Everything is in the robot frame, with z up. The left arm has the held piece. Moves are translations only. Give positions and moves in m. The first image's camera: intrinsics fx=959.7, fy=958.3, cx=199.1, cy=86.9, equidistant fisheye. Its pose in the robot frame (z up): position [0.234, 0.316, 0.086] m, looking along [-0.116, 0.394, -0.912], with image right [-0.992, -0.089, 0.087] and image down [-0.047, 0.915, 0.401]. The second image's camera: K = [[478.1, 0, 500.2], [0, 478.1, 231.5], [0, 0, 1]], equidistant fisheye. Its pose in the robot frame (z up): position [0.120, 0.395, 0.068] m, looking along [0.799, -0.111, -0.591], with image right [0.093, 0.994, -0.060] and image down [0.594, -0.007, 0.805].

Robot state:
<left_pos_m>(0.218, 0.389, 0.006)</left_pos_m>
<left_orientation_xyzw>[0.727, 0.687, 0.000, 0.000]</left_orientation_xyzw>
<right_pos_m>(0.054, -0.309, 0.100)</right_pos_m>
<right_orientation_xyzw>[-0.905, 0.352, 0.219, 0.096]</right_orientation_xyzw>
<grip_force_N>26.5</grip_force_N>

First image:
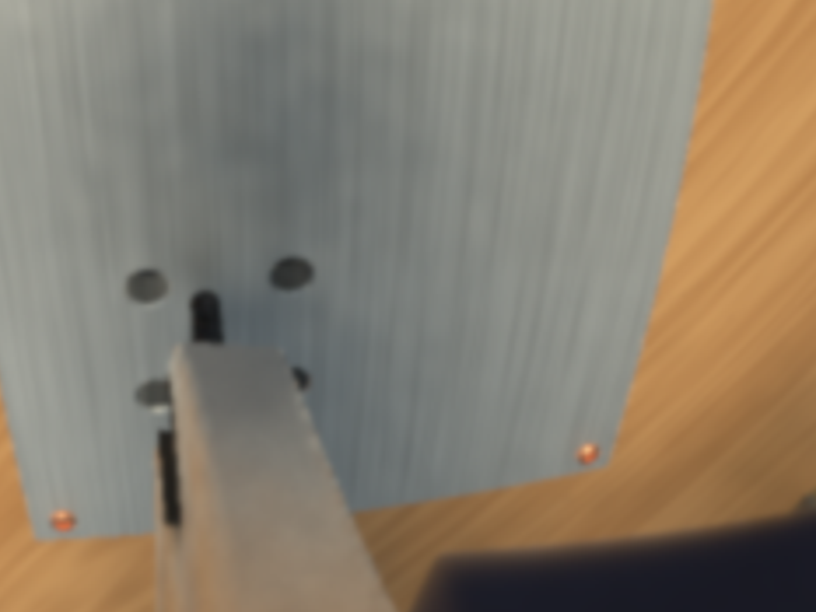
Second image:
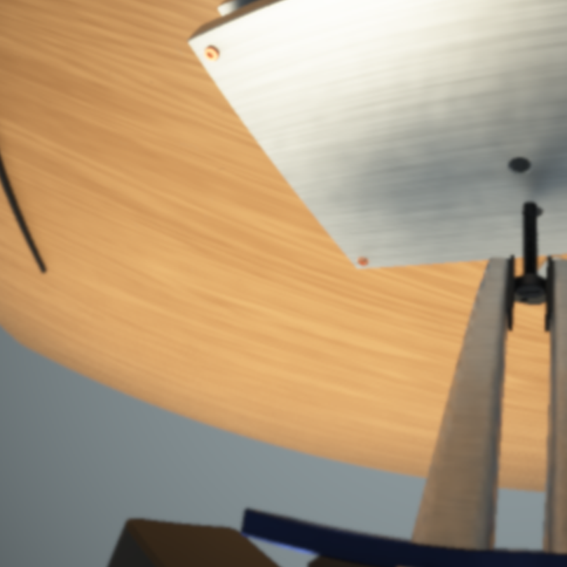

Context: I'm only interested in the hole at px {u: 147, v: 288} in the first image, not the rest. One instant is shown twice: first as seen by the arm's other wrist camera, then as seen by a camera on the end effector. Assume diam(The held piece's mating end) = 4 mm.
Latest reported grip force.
26.5 N
